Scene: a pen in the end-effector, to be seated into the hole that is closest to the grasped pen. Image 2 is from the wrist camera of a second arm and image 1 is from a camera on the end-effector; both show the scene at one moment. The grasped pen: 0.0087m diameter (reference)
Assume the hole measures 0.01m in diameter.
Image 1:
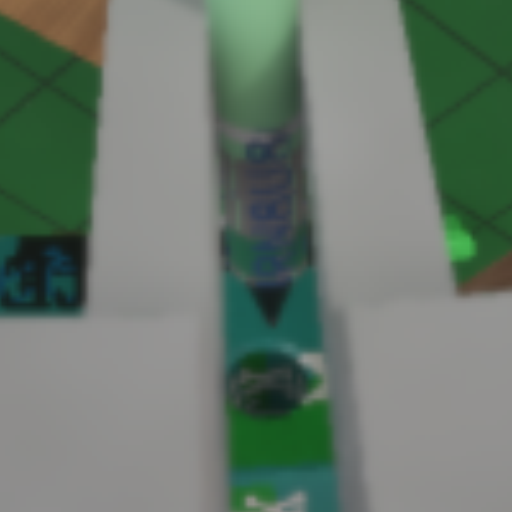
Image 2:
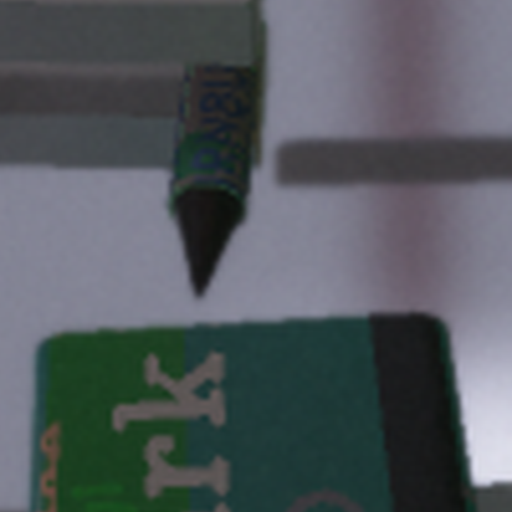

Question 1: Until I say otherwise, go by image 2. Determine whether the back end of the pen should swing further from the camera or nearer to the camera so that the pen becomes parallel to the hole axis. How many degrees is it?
0 degrees

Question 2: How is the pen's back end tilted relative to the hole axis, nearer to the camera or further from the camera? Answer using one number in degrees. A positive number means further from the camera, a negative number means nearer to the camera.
0

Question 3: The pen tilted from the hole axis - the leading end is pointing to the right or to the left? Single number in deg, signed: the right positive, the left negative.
-6
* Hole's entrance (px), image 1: (266, 379)
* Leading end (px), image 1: (272, 324)
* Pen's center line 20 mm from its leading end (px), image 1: (264, 205)
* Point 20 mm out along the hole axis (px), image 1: (259, 286)
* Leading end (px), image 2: (198, 296)
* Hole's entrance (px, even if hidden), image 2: (189, 388)
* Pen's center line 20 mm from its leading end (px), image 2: (213, 151)
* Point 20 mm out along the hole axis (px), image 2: (185, 230)
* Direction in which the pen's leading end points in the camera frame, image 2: [-0.06, 0.76, -0.65]
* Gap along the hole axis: 10.3 mm
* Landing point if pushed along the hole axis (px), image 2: (201, 381)
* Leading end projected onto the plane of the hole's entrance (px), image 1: (275, 370)
